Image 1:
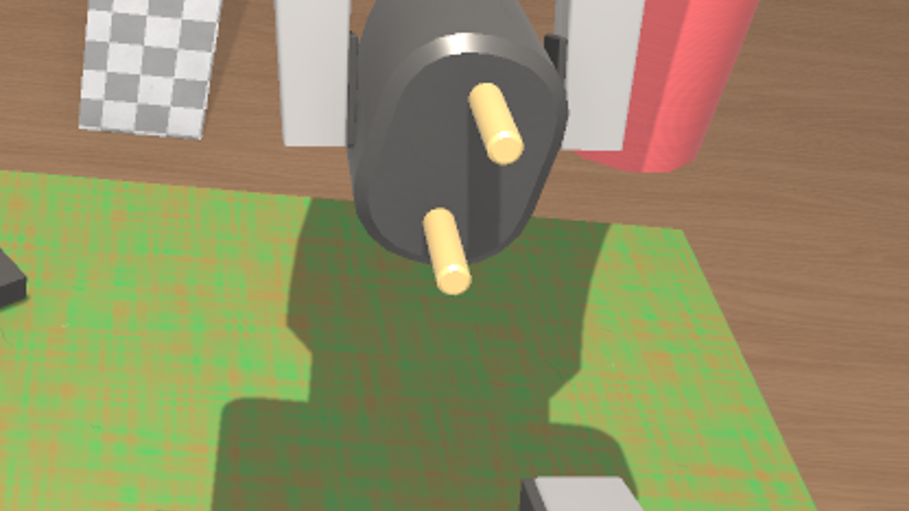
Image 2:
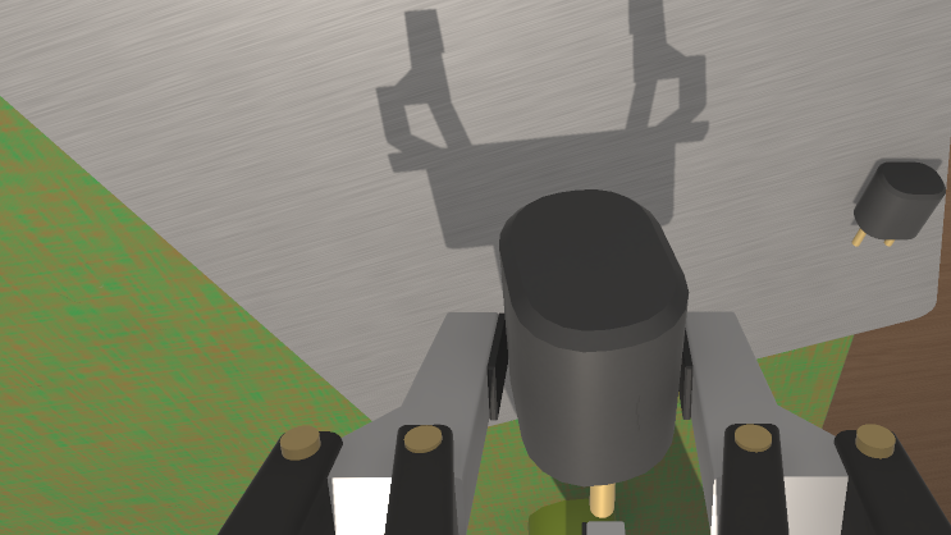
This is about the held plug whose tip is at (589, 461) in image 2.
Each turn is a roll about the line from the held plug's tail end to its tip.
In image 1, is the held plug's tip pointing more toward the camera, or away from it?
toward

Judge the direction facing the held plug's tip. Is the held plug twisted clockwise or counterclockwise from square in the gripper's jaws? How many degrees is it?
14.0° clockwise

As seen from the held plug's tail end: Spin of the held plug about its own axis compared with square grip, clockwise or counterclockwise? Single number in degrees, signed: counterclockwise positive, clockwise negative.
14.0
